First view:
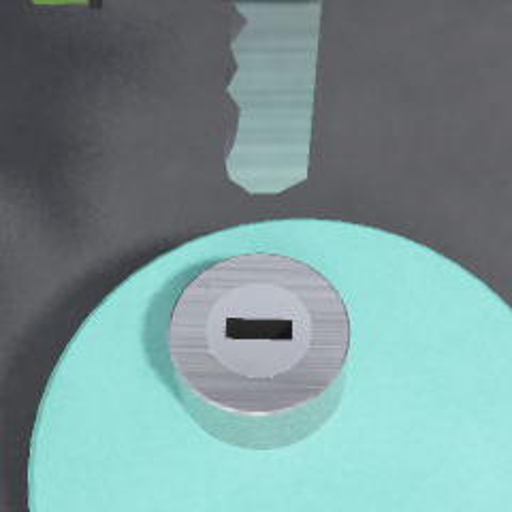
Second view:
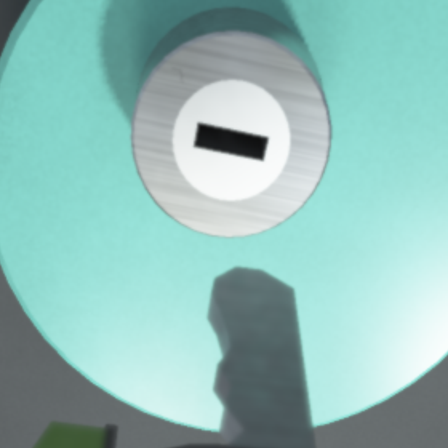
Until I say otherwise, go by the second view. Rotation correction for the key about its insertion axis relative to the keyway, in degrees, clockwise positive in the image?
+3
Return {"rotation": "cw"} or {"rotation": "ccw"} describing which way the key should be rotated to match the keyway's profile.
{"rotation": "cw"}
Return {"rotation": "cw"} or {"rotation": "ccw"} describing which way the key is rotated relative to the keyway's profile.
{"rotation": "ccw"}
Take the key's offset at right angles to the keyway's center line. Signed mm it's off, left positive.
-1.1 mm
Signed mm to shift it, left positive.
1.1 mm
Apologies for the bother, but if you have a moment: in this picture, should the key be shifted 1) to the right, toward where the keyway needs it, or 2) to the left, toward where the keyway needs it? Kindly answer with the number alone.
2
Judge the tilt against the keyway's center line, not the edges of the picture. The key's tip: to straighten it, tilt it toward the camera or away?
Away, by 4°.
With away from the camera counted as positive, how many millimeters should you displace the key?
-1.9 mm
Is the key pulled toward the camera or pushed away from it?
pushed
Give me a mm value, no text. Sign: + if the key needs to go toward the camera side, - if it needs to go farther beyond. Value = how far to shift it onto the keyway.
1.9
